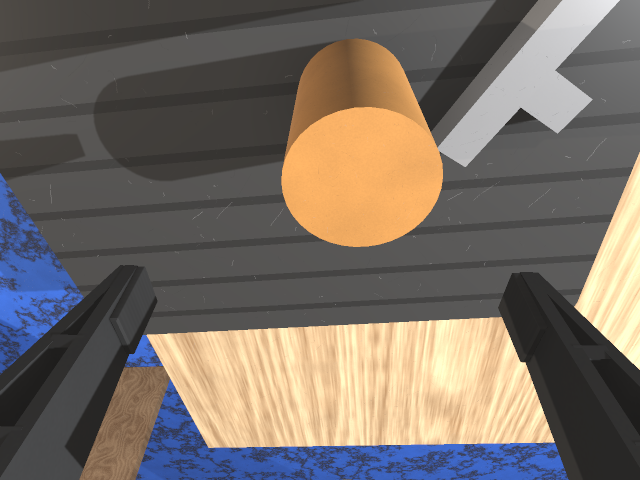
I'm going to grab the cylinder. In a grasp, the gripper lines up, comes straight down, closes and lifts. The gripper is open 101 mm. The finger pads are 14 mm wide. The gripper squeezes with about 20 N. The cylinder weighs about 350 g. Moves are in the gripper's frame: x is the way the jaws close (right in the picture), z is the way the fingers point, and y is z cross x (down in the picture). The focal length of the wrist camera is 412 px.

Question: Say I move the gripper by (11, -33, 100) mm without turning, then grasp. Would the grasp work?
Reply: No.

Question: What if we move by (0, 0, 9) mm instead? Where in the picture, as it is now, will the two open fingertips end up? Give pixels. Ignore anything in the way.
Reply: (162, 263) and (494, 269)

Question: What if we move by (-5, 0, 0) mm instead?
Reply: (135, 283) and (486, 289)

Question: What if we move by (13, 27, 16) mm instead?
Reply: (221, 306) and (505, 311)

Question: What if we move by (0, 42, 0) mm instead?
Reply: (182, 367) and (470, 374)

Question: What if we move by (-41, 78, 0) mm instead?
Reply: (100, 417) and (346, 423)

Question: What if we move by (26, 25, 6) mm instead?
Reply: (253, 323) and (555, 329)
